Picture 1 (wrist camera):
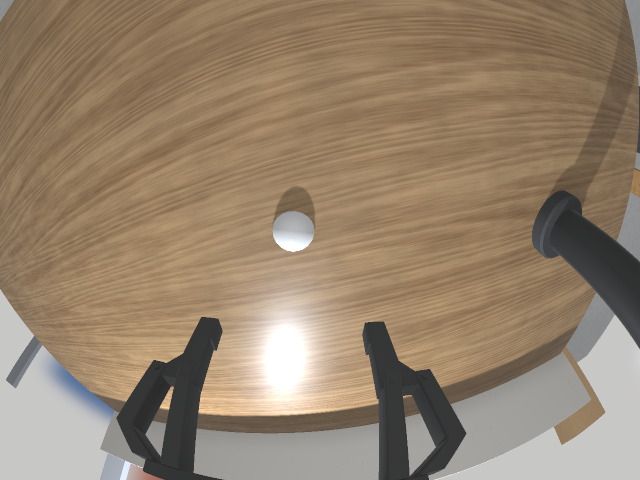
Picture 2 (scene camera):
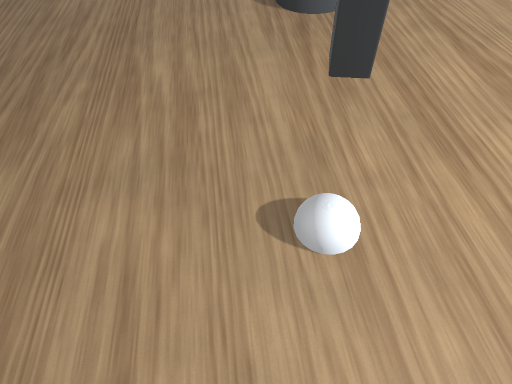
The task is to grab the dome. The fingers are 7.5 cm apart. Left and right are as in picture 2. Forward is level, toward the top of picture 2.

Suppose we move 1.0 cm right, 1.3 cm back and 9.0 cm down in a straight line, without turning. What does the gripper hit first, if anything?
Nothing
